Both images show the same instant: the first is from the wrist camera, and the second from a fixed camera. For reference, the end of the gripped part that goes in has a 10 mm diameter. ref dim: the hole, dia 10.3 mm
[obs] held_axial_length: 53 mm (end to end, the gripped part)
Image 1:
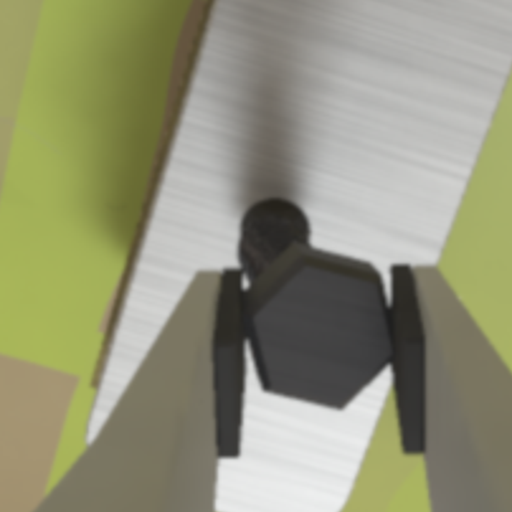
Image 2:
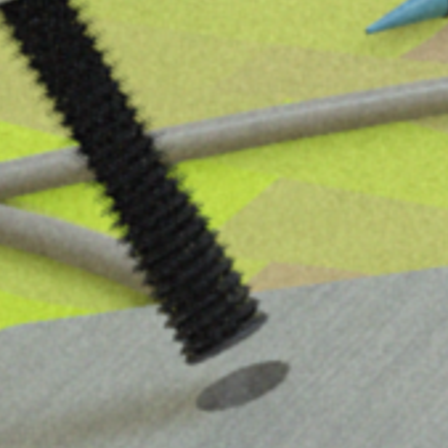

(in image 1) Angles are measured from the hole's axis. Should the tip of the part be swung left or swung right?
It should be swung right.

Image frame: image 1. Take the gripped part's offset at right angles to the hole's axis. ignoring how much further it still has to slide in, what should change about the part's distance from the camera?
make it closer

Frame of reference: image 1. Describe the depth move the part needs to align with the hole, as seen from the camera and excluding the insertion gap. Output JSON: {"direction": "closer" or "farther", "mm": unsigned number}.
{"direction": "closer", "mm": 0.7}

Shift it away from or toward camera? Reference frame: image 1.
Toward

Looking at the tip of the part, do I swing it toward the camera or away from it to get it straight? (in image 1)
Toward
